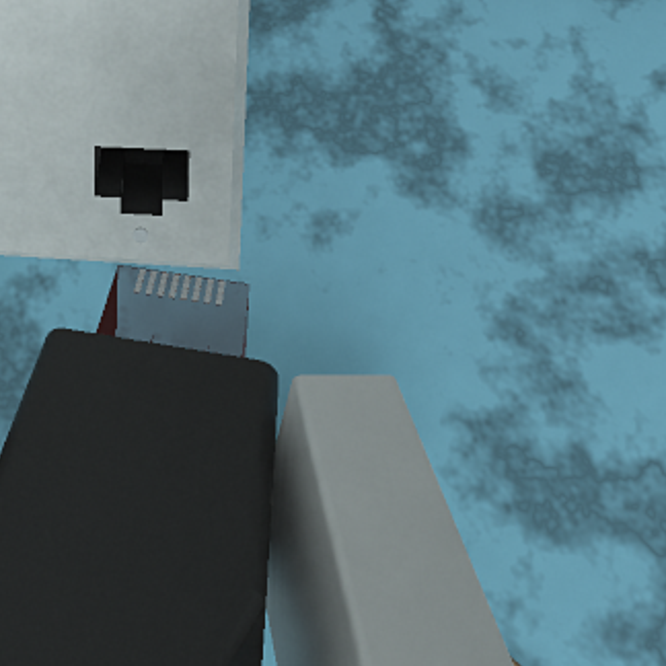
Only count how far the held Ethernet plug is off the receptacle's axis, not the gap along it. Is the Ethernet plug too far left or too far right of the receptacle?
right
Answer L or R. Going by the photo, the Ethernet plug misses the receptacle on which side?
R
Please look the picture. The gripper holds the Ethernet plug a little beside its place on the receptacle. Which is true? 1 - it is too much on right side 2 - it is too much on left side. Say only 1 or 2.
1
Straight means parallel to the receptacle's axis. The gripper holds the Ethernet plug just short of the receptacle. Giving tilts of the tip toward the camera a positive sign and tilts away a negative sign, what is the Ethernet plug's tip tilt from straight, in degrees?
+2.2°
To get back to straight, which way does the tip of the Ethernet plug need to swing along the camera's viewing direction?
Away from the camera
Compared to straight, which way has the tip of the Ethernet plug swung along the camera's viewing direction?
Toward the camera
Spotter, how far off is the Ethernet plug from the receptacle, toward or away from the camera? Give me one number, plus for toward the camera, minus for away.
+6.5 mm
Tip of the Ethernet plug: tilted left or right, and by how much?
Right by 7.5°
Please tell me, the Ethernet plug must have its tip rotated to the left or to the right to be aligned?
To the left.
